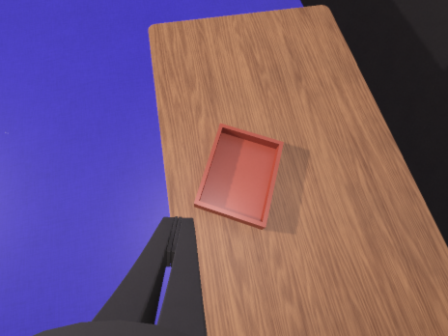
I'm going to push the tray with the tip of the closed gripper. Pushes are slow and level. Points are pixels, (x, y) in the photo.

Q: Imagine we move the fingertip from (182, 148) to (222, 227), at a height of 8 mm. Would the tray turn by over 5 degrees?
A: Yes
